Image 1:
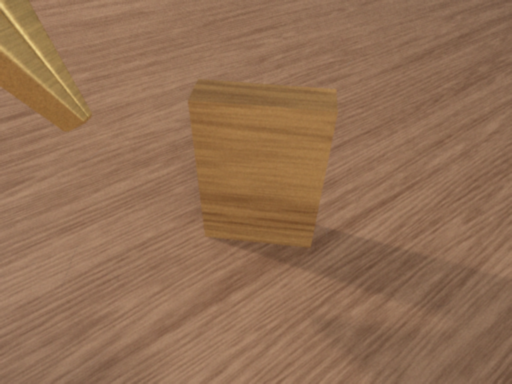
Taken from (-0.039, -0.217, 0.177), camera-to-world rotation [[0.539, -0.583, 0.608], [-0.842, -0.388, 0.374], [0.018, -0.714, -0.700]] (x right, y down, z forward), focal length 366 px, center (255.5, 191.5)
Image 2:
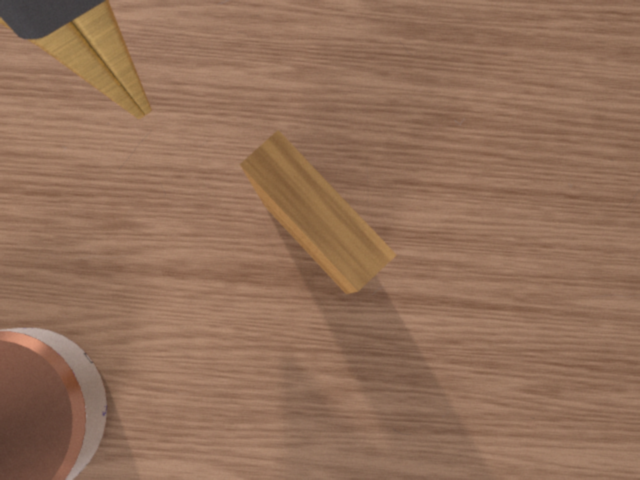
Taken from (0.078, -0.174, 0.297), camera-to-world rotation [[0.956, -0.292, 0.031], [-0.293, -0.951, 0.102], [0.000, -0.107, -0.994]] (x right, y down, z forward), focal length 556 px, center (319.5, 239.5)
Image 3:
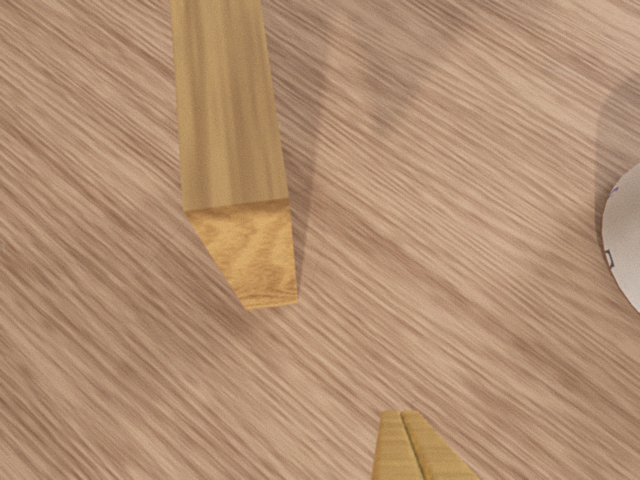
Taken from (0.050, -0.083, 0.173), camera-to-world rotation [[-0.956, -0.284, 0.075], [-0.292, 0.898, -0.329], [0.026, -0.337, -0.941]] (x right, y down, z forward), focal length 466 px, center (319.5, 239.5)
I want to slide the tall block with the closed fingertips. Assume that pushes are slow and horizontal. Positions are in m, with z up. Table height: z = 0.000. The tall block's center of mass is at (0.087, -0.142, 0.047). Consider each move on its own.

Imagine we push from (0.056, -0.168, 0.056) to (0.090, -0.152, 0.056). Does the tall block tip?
Yes.

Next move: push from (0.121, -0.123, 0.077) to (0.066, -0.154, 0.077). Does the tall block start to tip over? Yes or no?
Yes
